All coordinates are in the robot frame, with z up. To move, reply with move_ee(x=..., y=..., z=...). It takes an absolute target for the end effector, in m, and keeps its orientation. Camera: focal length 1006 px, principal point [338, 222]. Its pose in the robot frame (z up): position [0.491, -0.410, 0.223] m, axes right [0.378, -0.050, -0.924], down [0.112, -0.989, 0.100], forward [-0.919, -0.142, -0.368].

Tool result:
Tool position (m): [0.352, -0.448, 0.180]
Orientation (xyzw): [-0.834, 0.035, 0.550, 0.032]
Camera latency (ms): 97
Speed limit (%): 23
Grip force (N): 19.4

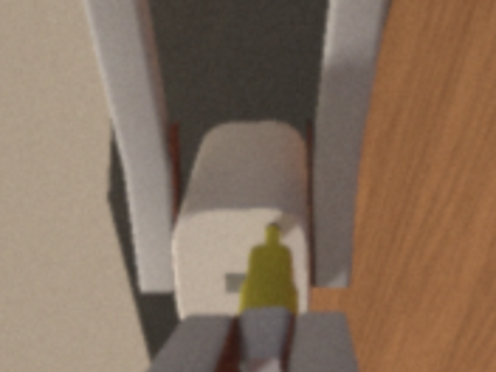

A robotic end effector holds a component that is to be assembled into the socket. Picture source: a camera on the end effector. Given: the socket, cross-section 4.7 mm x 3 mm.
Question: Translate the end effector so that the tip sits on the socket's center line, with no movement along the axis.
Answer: move_ee(x=0.352, y=-0.448, z=0.180)
